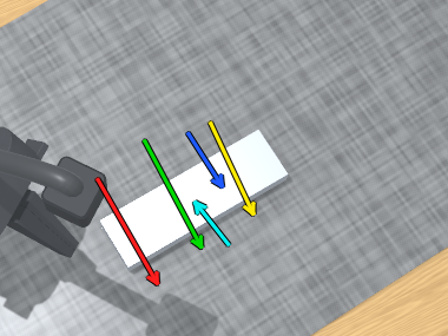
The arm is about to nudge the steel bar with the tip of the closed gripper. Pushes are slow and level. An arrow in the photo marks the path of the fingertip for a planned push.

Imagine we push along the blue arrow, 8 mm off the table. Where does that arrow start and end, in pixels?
From (188, 133) to (222, 186)

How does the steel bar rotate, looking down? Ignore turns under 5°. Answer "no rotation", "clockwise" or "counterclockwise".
clockwise
